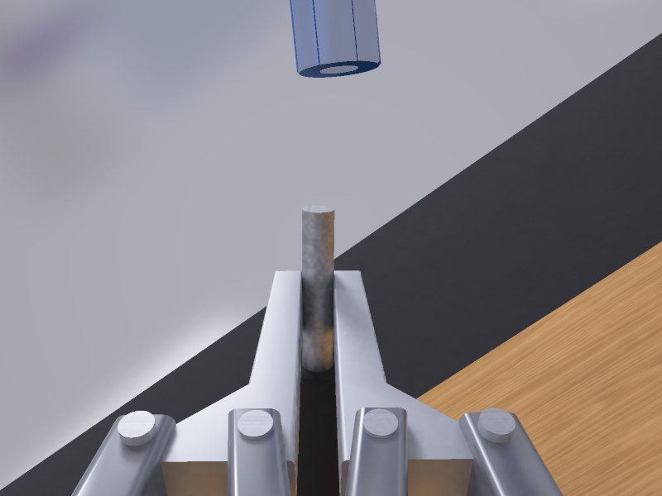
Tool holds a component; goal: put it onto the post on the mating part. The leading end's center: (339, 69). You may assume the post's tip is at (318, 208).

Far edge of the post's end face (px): (318, 205)
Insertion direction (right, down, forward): [-0.01, 0.96, 0.29]
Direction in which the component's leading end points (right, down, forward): [0.10, 0.99, 0.12]
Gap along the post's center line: 24.5 mm
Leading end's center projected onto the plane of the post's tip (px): (337, 213)
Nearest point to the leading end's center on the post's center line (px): (318, 69)
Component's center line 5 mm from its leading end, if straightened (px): (339, 37)
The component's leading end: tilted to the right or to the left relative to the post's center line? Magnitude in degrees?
Right, 6 deg
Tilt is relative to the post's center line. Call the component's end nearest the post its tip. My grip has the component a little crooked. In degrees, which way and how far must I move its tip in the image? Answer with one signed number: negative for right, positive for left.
6°
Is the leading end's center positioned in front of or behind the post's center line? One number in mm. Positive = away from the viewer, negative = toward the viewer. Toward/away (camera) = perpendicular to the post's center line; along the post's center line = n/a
-3.6
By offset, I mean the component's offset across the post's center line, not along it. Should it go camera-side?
No.
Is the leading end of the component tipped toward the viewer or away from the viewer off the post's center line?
Toward
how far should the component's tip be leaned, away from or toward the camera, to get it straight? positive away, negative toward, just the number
+10°
